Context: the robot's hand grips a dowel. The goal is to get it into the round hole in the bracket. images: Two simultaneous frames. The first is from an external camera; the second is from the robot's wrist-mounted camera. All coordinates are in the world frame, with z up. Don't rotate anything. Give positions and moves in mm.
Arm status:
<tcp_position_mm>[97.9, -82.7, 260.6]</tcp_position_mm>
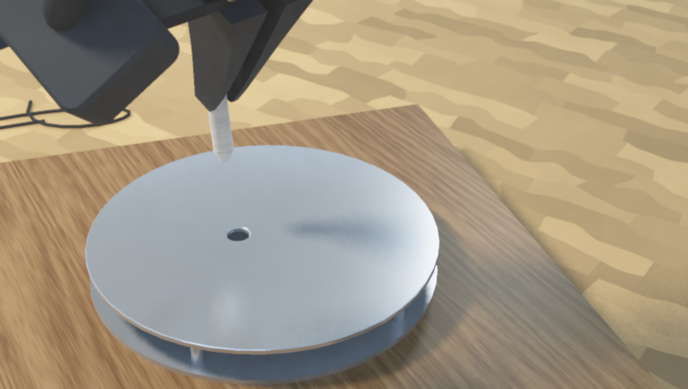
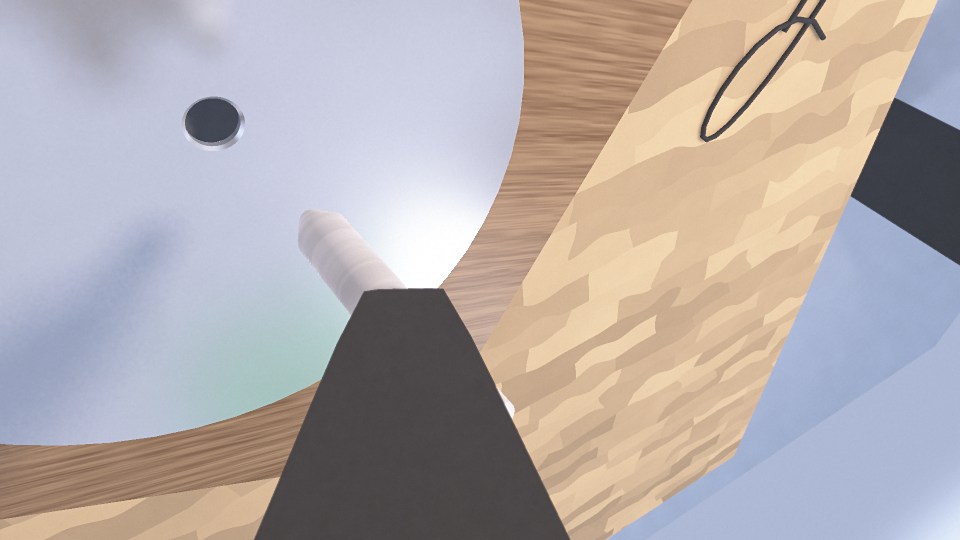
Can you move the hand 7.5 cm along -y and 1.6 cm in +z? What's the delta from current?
[0.0, -75.0, 16.0]
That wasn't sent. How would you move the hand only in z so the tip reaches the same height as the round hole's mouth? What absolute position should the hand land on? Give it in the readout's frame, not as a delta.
[97.9, -82.7, 224.6]
